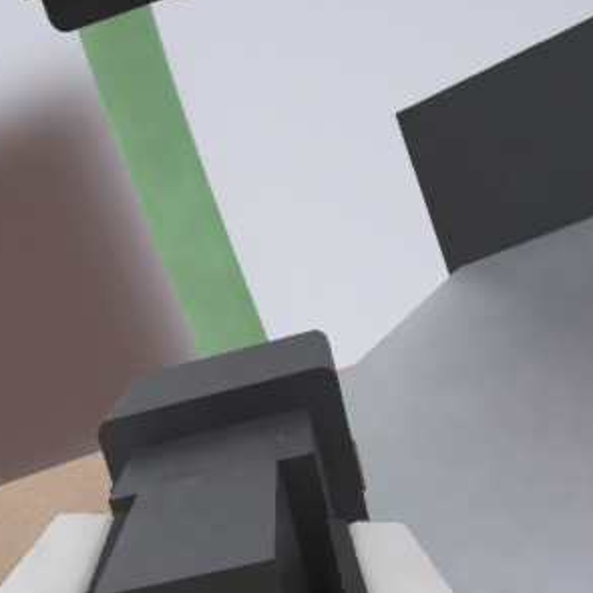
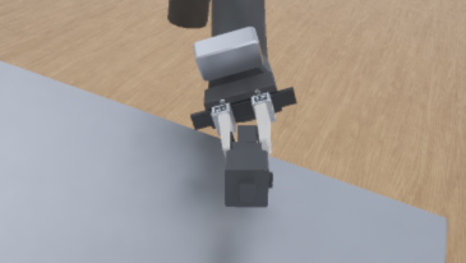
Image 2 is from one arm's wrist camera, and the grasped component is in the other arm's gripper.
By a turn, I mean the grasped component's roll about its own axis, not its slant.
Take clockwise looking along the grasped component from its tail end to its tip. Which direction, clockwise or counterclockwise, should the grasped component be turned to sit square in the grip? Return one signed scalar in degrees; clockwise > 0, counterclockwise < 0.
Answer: 16
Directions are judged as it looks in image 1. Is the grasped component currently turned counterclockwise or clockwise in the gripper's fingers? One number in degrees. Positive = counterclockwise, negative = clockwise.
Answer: 16
